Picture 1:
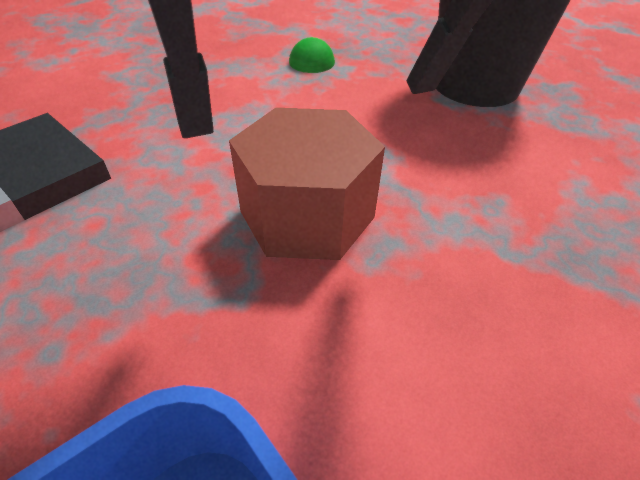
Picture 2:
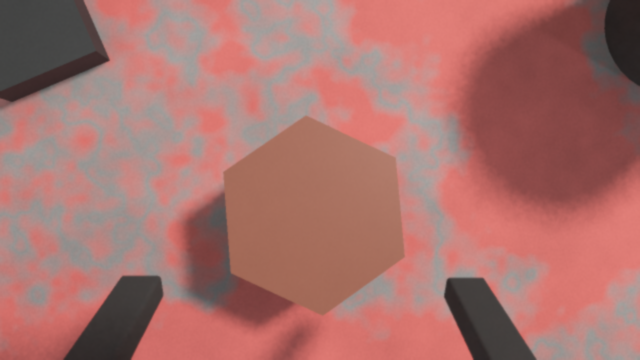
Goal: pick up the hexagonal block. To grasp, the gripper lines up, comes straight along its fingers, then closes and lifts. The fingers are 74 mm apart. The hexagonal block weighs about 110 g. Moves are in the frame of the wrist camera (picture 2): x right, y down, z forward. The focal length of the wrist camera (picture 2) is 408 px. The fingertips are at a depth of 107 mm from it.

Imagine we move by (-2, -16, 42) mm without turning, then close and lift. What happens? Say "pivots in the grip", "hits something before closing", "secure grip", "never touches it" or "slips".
secure grip
